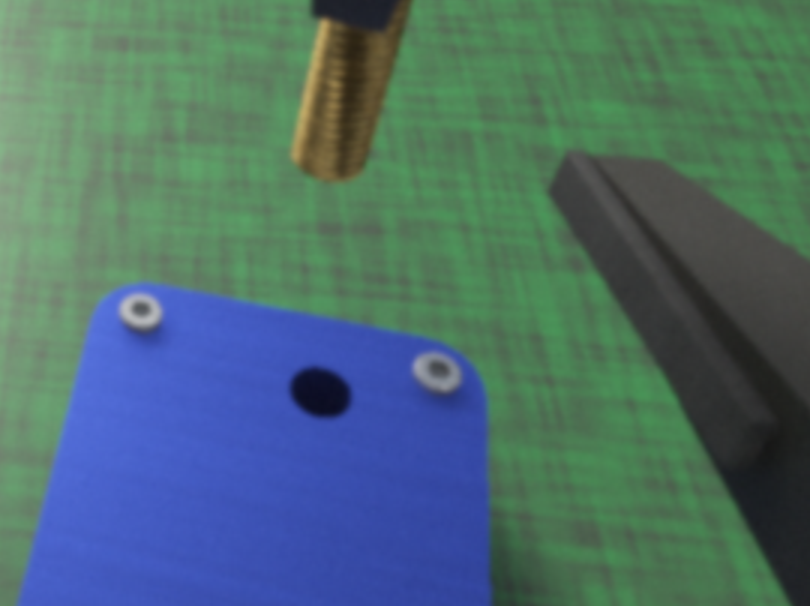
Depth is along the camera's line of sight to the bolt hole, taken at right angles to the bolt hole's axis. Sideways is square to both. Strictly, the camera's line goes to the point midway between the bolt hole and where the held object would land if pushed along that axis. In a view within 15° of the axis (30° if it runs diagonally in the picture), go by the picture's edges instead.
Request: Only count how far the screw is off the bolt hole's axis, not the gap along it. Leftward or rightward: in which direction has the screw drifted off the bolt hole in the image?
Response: Leftward
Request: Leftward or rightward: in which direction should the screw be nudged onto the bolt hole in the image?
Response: Rightward
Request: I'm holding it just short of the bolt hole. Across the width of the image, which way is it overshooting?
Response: To the left.
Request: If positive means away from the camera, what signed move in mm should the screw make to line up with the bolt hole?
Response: +11.4 mm
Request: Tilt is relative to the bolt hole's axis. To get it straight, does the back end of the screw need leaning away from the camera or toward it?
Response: Toward the camera
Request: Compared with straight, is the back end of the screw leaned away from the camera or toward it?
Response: Away from the camera
